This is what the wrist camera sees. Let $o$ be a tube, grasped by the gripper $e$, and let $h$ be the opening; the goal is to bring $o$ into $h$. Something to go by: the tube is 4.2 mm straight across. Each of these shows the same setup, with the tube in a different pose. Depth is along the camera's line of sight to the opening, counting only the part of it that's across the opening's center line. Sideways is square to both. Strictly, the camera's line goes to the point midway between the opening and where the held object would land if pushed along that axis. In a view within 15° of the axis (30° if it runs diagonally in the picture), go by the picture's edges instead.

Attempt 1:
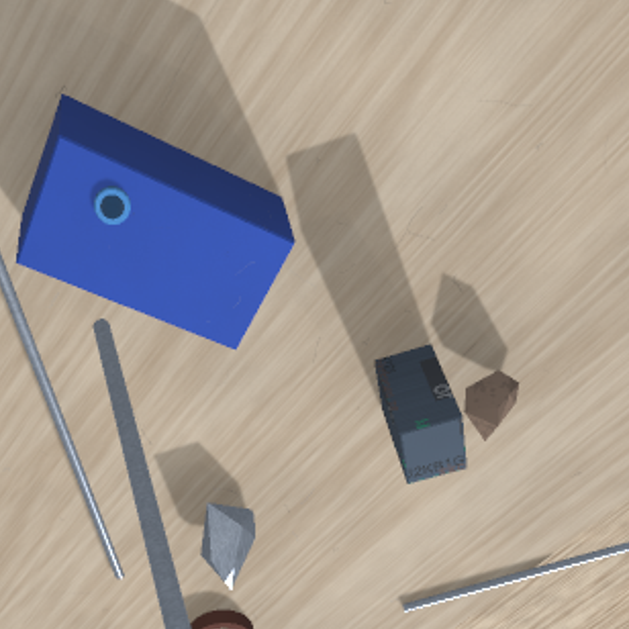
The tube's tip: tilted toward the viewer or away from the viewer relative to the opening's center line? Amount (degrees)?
Away, 4°
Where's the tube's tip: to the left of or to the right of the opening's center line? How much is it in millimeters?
Left, 3.1 mm
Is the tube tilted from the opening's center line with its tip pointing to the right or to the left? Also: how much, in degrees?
Left, 7°
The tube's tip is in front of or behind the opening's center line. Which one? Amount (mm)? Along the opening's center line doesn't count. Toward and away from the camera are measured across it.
Behind, 1.5 mm
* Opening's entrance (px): (112, 207)
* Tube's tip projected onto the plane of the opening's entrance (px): (101, 211)

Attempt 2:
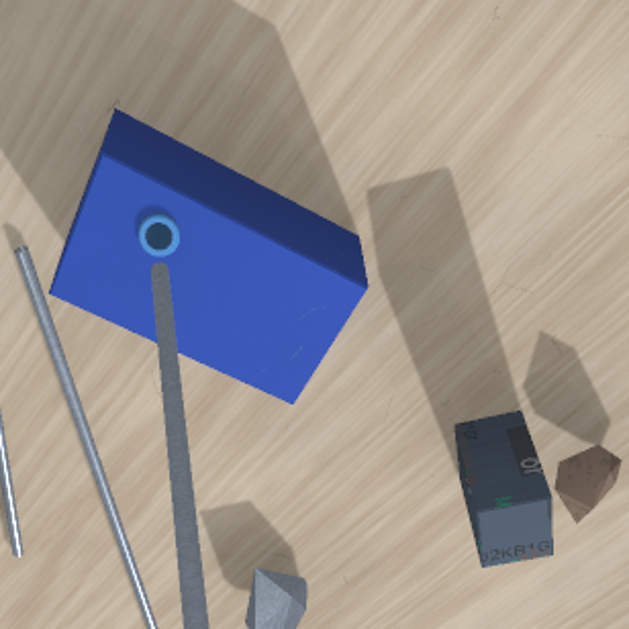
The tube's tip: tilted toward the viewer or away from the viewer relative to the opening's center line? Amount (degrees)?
Toward, 3°
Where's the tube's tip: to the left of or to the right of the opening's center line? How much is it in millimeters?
Right, 1.4 mm
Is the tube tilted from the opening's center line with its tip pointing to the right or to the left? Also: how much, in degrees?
Left, 8°
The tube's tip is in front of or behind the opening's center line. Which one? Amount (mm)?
In front, 1.6 mm
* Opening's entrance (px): (158, 236)
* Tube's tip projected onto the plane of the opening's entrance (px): (165, 231)

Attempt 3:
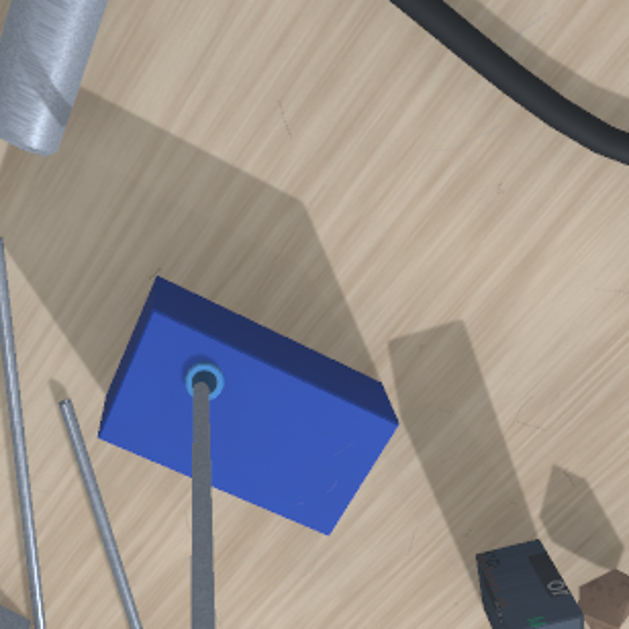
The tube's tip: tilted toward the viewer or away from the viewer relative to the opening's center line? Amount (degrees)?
0°
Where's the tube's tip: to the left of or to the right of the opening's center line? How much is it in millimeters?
Left, 0.9 mm
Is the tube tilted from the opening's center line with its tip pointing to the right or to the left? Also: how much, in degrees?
0°
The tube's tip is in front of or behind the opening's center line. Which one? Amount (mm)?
In front, 2.3 mm
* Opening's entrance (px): (204, 382)
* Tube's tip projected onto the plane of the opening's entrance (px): (200, 374)

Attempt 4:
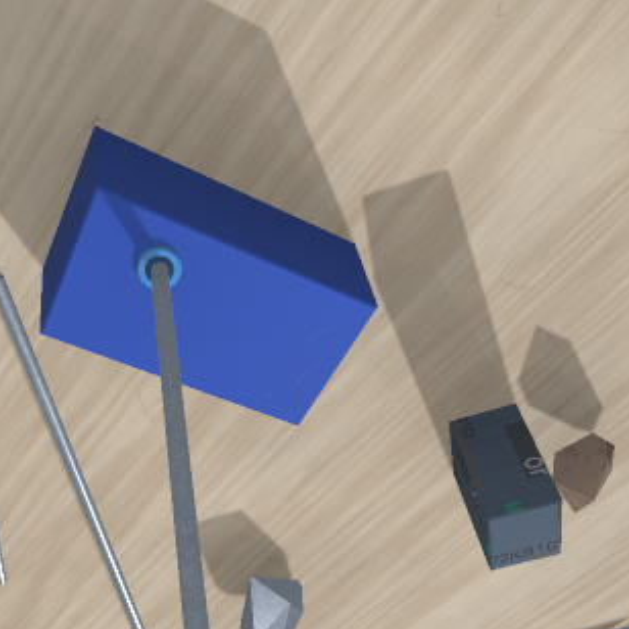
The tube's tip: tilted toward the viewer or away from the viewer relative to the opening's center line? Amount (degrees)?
0°
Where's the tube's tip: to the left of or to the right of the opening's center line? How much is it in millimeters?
0.0 mm
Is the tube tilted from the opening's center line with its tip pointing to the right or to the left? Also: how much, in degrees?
0°
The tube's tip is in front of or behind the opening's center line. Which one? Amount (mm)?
0.0 mm
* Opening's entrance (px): (159, 270)
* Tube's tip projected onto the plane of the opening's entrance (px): (159, 270)

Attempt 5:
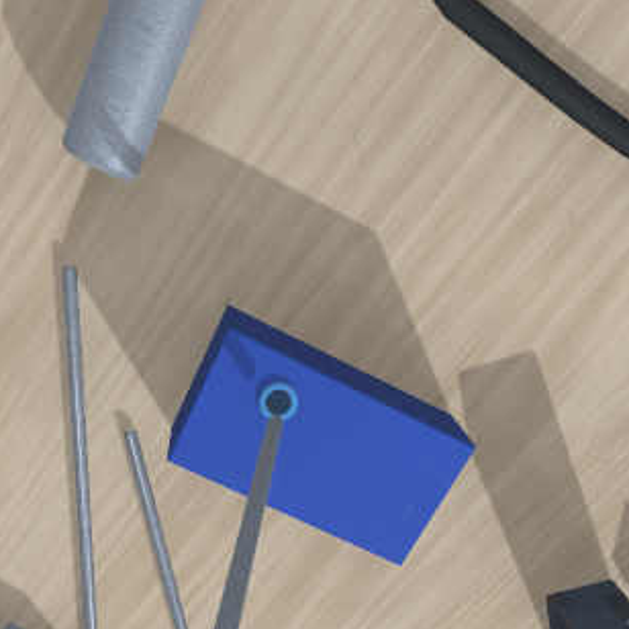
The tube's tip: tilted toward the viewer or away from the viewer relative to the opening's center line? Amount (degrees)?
Toward, 1°
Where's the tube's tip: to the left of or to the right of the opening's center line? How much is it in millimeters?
Left, 1.9 mm
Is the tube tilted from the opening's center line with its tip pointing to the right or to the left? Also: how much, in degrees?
Right, 8°
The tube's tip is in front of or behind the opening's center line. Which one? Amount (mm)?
Behind, 3.4 mm
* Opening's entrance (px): (278, 402)
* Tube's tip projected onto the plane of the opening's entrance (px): (274, 416)

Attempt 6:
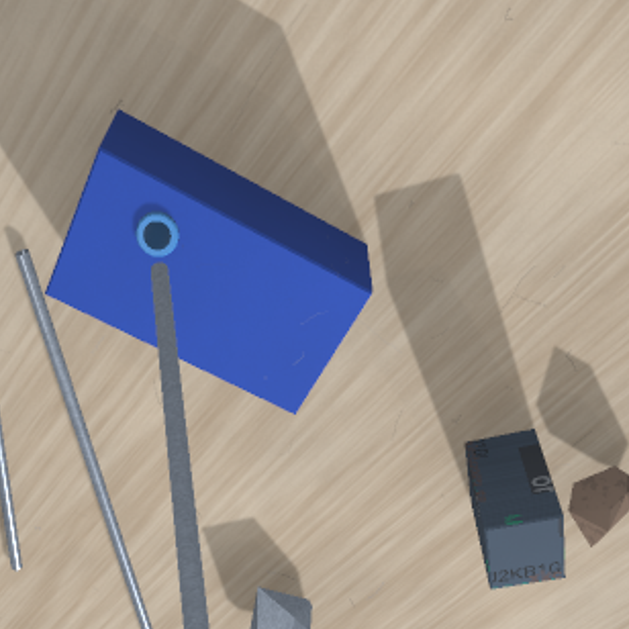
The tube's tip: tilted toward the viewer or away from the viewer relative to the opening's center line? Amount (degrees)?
Toward, 4°
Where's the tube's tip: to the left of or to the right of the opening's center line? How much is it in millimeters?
Right, 2.8 mm
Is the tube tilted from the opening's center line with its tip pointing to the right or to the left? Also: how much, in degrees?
Left, 11°
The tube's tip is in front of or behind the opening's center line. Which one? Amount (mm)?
Behind, 1.3 mm
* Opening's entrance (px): (157, 235)
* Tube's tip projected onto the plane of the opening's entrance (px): (166, 244)

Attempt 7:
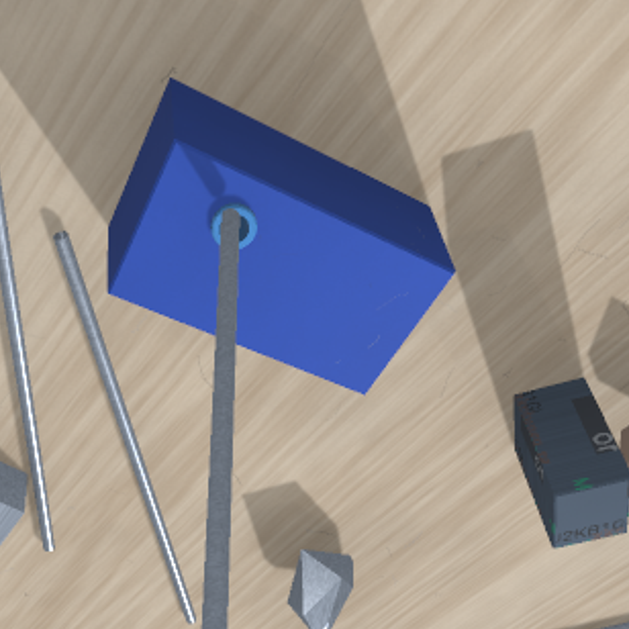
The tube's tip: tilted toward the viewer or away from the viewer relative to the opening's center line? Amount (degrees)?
Toward, 3°
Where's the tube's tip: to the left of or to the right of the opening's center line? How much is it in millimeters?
Left, 0.5 mm
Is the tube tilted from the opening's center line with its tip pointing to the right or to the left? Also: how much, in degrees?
Right, 6°
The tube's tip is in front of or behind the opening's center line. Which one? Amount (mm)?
In front, 3.9 mm
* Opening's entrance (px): (234, 228)
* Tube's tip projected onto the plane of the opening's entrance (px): (230, 213)

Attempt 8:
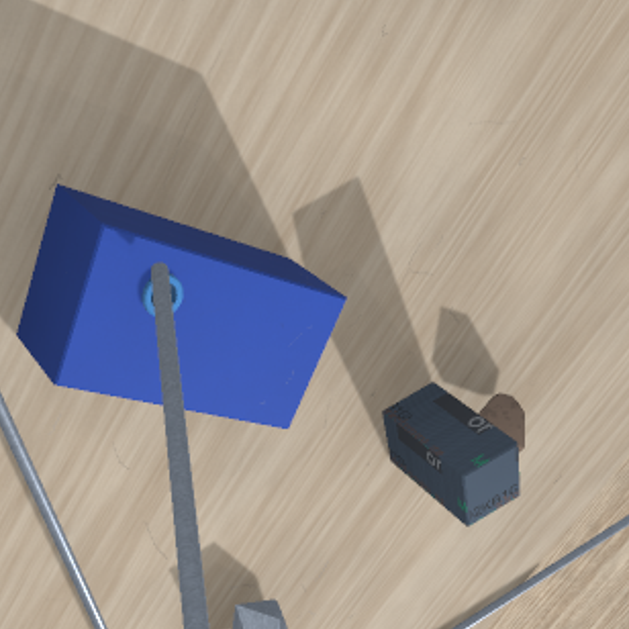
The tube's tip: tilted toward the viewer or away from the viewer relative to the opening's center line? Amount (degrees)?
Away, 9°
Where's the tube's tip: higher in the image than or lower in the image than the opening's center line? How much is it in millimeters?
Higher, 3.8 mm
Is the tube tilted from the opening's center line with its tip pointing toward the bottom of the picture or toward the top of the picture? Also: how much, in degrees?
Up, 20°
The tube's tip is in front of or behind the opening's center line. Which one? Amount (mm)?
In front, 7.5 mm
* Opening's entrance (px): (164, 296)
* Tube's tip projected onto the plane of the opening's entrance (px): (153, 265)
